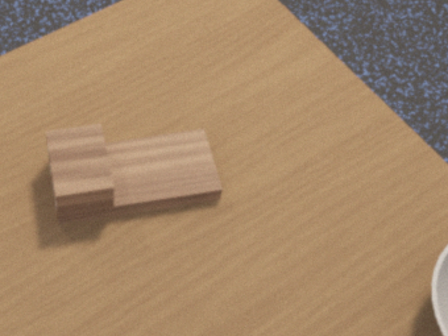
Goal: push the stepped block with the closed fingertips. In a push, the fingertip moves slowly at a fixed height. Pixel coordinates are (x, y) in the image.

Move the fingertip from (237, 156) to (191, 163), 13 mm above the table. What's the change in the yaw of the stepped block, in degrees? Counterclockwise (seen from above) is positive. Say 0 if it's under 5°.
0
